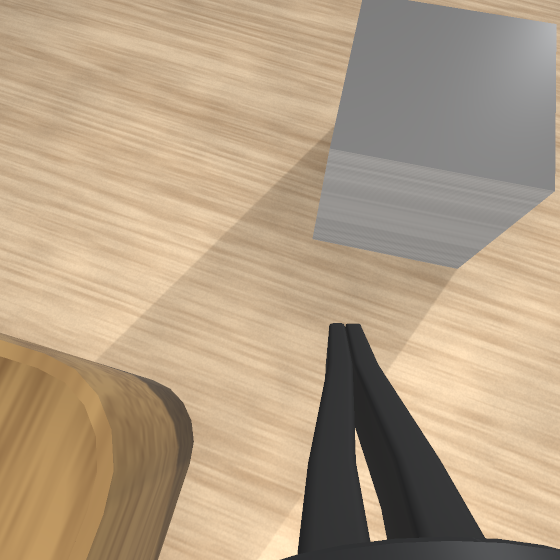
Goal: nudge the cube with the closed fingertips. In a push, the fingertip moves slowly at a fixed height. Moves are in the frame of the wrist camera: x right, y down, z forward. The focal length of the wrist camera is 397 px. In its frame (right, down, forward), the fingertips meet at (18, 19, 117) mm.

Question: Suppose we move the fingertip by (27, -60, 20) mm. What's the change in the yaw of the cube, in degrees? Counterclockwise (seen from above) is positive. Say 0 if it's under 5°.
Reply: 0

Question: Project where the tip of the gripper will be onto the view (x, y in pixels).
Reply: (411, 163)

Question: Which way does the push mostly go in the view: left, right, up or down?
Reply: up

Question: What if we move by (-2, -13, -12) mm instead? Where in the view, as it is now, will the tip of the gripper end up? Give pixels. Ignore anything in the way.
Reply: (341, 303)

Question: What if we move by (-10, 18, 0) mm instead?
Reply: (308, 405)

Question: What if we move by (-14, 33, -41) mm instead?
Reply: (300, 553)

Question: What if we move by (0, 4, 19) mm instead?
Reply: (333, 349)
